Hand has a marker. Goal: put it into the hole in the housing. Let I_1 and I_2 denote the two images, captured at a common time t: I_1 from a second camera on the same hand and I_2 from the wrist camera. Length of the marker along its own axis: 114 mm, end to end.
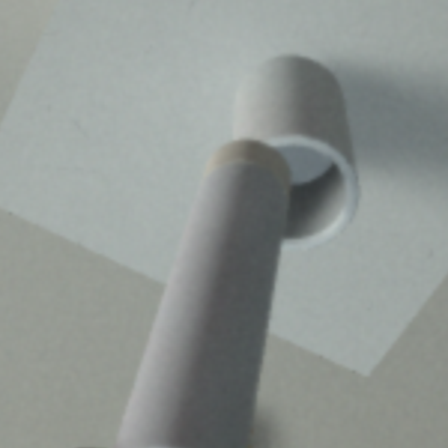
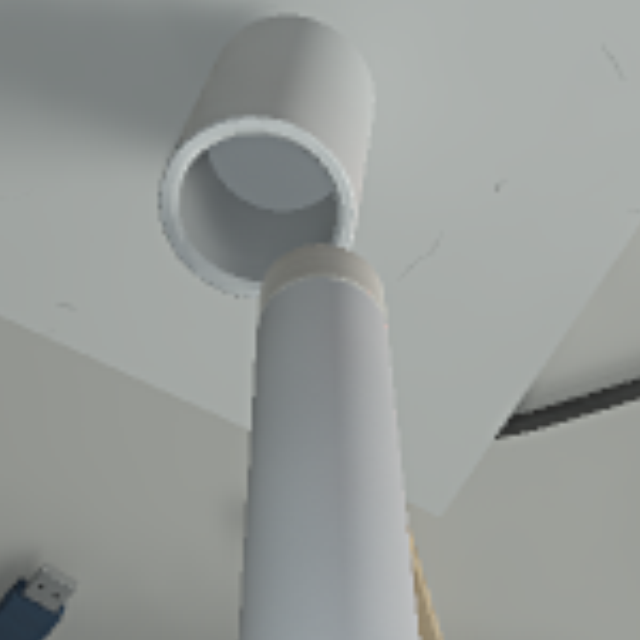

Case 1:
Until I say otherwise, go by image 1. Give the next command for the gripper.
Tilt the marker's back end 5° right, pivoting on its leading end. Move the marker 9.2 mm right and 9.0 mm farther from the camera. Then push it straight in.
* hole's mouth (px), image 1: (294, 195)
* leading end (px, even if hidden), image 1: (248, 176)
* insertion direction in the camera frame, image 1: [0.00, -0.54, 0.84]
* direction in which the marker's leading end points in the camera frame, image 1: [0.09, -0.54, 0.84]
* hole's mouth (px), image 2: (257, 212)
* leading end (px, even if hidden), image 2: (321, 298)
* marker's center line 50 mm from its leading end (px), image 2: (326, 503)
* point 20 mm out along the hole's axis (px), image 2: (238, 274)
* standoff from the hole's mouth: 8.8 mm
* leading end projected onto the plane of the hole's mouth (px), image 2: (326, 270)
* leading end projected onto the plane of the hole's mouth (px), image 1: (249, 157)
